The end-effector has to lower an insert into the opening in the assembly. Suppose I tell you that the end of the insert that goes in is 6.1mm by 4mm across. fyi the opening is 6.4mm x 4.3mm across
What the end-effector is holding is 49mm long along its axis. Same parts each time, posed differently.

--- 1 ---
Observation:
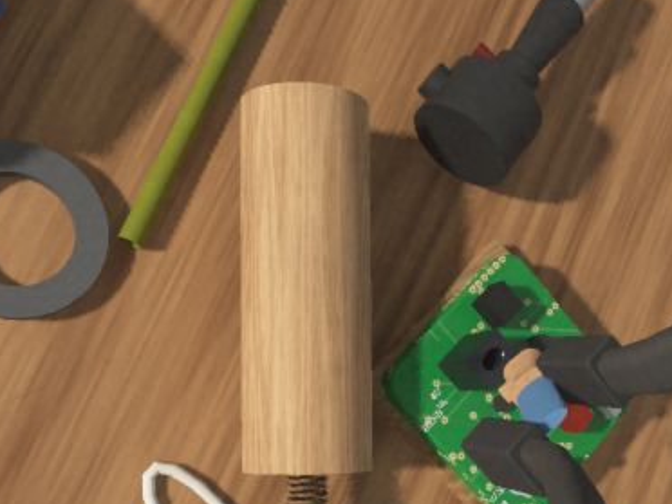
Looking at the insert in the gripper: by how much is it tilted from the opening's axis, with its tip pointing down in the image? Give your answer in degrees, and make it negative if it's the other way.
-16.0

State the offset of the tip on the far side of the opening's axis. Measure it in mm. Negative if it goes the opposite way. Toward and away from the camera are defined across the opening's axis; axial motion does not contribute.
3.2

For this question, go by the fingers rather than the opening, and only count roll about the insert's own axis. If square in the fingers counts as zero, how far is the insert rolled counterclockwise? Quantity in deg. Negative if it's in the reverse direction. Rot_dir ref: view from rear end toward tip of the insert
-0.3

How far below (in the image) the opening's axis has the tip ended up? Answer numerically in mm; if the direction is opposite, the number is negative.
-1.0

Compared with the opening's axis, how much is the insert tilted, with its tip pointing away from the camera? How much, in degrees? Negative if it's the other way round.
25.9
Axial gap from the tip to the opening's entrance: 6.2 mm

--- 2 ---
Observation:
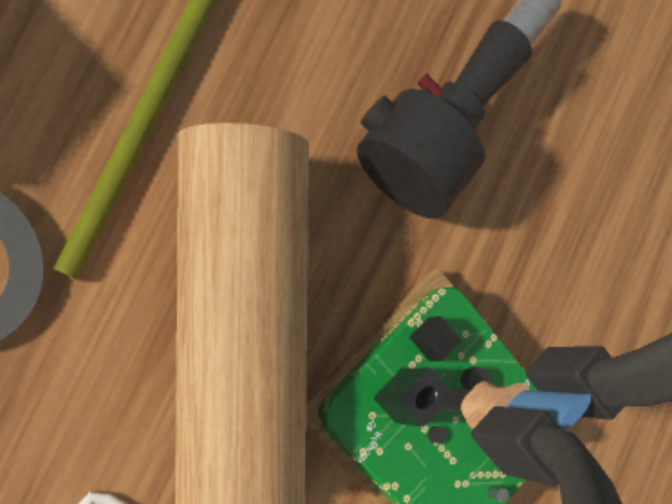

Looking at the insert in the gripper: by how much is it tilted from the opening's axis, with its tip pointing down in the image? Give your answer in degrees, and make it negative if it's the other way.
0.0

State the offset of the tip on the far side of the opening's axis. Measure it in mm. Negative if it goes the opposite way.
0.0

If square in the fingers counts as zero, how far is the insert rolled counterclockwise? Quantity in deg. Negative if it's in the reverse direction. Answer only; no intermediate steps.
0.0

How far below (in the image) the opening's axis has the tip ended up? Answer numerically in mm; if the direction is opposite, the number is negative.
0.0

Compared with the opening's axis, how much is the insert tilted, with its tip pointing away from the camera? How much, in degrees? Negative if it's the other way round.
0.0
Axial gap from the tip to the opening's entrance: 11.8 mm

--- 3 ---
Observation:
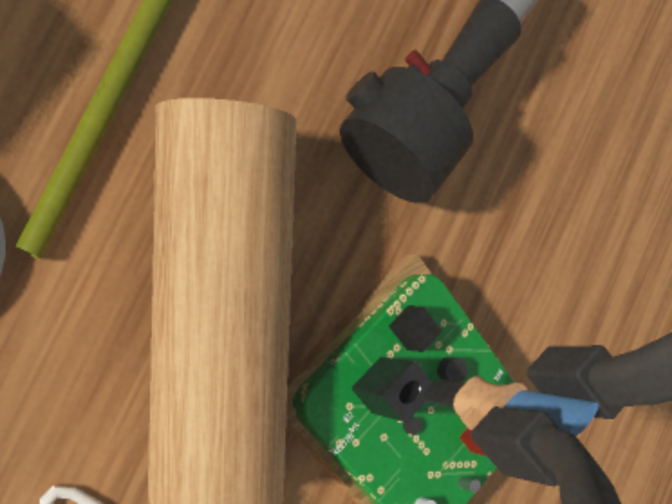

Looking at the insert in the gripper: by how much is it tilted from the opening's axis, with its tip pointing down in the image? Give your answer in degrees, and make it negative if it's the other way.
0.0

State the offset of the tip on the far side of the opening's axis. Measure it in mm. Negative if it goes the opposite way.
0.2

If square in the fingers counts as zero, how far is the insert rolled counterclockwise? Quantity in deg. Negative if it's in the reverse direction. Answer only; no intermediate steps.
-0.1

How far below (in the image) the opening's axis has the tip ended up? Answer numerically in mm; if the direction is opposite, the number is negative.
-1.5

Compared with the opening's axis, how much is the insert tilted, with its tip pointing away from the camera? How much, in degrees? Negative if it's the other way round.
0.0
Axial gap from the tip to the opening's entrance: 9.5 mm

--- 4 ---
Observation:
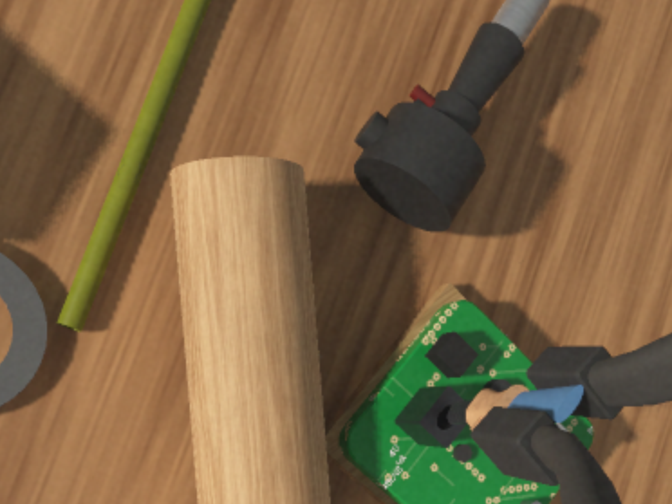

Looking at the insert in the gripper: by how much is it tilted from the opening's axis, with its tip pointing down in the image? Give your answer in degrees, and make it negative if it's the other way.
2.6

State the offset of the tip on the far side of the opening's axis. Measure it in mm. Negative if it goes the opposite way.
0.4

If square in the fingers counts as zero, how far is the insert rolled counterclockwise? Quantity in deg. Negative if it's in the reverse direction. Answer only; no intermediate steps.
5.5

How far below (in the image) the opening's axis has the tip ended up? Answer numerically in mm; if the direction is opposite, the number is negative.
-1.1

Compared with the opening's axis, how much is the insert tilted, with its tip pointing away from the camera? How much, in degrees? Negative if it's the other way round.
2.1
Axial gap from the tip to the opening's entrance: 3.9 mm
